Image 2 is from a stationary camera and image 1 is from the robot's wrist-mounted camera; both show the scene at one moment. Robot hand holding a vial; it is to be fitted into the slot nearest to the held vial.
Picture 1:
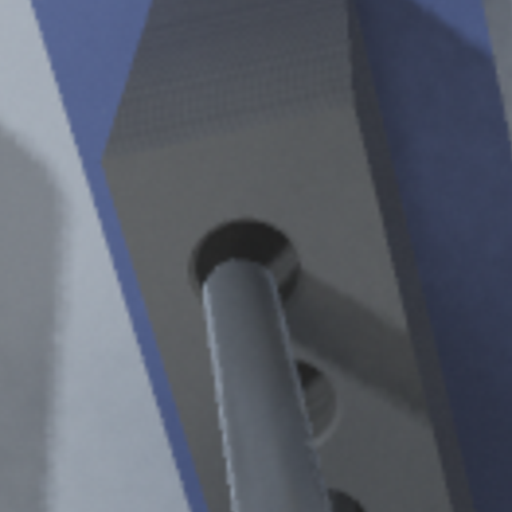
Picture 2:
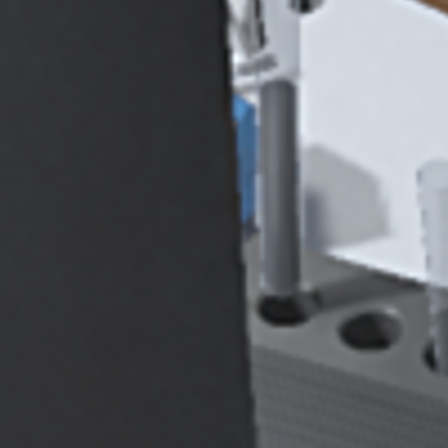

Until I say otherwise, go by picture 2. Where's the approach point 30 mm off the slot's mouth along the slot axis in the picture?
(271, 187)

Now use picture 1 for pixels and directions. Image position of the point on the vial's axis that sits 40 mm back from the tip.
(280, 501)

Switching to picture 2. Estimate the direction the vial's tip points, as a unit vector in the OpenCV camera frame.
[-0.05, 0.81, 0.58]

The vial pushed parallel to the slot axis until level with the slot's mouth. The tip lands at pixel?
(284, 305)

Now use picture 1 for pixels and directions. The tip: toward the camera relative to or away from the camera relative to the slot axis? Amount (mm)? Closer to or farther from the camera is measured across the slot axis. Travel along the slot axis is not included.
0 mm

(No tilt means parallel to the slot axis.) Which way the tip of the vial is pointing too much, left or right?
It points too much to the left.

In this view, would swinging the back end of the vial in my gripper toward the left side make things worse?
No

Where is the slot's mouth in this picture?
(247, 271)

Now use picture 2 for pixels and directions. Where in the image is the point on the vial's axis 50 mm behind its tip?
(277, 68)

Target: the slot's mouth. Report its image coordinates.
(288, 304)

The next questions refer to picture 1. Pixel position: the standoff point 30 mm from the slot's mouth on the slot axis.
(236, 412)

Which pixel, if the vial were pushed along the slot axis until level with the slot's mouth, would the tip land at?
(241, 268)

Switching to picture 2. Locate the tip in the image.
(281, 286)

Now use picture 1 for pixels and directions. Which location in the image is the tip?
(239, 289)
